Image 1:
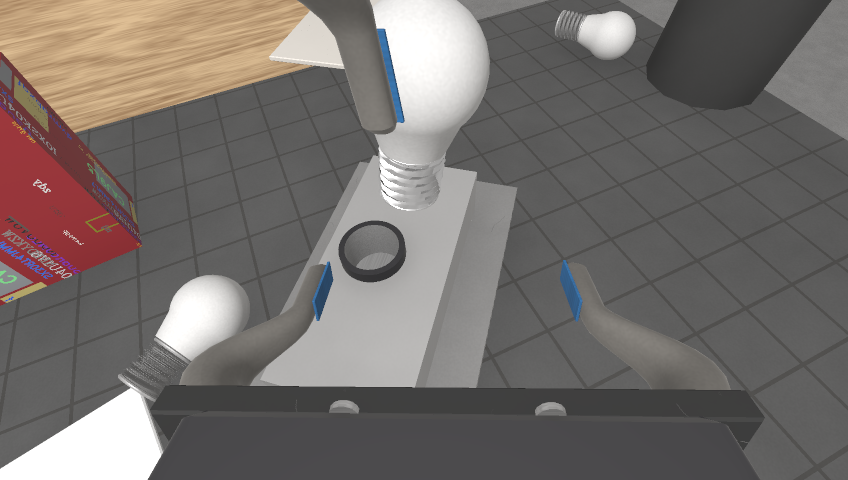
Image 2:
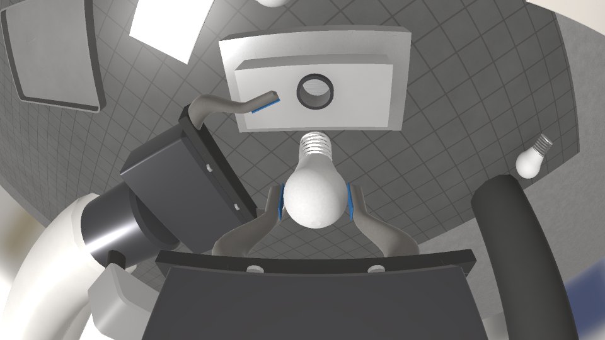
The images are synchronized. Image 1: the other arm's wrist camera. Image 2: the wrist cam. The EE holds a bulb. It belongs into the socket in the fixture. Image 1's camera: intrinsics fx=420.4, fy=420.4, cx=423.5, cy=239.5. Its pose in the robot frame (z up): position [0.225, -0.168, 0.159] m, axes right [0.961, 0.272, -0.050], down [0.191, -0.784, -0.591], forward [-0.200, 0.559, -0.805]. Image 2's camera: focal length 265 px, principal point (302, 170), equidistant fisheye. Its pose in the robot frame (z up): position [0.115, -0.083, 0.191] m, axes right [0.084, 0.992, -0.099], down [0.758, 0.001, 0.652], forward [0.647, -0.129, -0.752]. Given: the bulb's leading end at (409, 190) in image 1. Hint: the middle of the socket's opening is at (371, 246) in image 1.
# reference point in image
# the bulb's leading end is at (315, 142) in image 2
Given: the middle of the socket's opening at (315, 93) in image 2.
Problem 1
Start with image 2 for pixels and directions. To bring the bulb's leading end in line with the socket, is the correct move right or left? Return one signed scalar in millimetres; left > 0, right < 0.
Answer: 3.5
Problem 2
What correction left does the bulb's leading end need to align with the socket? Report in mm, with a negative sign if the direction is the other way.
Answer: 3.5
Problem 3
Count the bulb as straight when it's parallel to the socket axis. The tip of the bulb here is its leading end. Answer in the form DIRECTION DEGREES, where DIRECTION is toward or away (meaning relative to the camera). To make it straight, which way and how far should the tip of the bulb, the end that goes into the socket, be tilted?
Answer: away 6
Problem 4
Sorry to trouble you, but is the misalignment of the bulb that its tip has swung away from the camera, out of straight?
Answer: No
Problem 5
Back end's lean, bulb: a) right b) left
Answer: a
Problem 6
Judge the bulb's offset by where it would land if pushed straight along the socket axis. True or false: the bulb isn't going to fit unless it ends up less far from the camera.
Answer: True
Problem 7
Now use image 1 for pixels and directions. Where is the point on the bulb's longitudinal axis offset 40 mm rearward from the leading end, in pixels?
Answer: (420, 47)
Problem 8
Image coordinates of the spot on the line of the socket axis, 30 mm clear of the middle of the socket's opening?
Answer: (355, 184)
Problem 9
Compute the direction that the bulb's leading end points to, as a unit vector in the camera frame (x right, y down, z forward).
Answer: [-0.09, 0.61, 0.79]
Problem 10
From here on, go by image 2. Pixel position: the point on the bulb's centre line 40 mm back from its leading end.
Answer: (315, 204)
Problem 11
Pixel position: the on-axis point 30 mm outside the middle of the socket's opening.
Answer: (311, 117)
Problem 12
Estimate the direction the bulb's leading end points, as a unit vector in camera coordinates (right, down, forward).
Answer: [0.03, -0.74, 0.67]
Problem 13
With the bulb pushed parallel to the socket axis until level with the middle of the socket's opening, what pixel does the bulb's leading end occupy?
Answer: (318, 115)
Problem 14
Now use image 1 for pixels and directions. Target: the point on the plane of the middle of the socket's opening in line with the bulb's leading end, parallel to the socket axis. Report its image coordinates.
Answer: (416, 252)
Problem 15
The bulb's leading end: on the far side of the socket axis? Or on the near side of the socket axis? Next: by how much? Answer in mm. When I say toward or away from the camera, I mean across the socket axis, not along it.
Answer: near side, 6.0 mm
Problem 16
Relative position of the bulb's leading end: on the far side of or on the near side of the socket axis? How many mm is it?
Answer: near side, 6.0 mm
